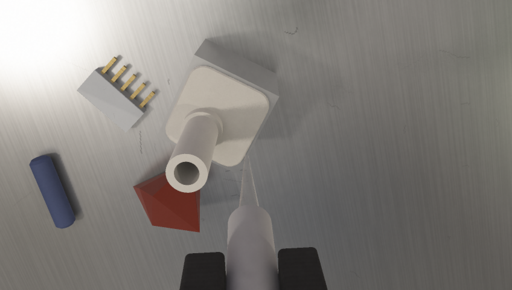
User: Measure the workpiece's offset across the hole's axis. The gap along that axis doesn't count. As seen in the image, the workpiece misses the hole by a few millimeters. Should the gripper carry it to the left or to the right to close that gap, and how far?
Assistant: To the left, 22.9 mm
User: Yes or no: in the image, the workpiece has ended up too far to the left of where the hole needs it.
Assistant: No
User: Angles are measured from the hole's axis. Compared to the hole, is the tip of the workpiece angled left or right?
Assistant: Left.
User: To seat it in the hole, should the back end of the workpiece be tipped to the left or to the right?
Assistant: left
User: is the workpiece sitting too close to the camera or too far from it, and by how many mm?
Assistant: too close to the camera, 17.7 mm
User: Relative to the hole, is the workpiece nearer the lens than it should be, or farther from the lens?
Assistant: Nearer
